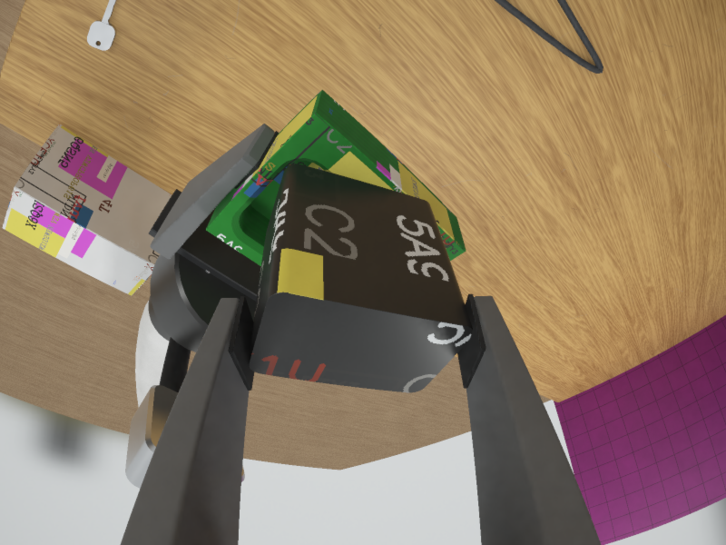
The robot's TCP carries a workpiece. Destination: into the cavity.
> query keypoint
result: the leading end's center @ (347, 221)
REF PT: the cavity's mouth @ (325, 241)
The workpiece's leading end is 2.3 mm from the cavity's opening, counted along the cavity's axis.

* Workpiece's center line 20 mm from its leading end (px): (351, 266)
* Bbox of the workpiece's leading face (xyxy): [264, 160, 434, 270]
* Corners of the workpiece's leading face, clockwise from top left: (287, 160), (434, 203), (395, 270), (264, 240)
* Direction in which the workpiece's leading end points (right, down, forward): [-0.08, -0.70, 0.71]
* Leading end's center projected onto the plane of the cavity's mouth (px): (347, 216)
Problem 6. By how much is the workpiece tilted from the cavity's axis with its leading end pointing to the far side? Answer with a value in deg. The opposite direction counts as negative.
1
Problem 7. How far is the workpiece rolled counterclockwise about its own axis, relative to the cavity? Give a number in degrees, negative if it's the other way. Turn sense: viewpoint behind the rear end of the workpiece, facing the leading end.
25
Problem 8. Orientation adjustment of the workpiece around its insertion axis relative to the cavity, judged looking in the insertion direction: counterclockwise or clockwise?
clockwise
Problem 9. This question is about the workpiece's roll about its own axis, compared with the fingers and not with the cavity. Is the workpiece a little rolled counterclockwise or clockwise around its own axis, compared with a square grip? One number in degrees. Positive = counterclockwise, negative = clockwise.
-21
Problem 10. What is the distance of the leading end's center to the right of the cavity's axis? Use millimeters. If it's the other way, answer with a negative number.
6
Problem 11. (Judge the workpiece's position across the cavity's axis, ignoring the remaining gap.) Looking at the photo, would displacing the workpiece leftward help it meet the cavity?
Yes
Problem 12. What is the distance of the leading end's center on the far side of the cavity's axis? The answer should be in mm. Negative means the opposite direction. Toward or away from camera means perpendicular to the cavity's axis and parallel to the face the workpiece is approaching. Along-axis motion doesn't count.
-11
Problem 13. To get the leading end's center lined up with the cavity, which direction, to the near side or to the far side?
Far side
